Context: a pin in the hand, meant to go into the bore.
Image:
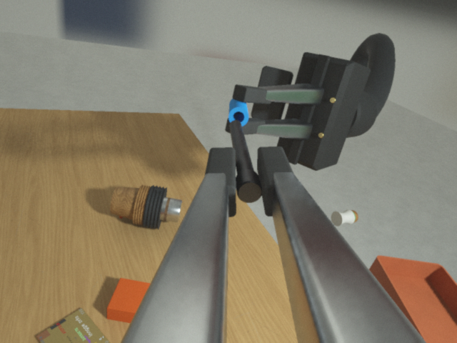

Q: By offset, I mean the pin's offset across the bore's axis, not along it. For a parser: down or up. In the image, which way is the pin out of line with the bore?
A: up
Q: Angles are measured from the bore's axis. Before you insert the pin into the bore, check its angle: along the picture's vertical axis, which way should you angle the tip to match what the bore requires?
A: Down
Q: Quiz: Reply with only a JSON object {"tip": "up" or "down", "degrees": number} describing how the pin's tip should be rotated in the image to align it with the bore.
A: {"tip": "down", "degrees": 3}
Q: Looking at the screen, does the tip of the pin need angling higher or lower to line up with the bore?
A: Lower
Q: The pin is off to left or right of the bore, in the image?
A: Left
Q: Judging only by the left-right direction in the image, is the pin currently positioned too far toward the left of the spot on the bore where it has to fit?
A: Yes
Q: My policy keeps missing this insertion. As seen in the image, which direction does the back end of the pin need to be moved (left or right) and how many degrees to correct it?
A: Left, 4 degrees
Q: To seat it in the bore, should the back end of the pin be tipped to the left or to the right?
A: left
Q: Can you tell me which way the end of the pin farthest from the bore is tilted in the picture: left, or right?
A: Right
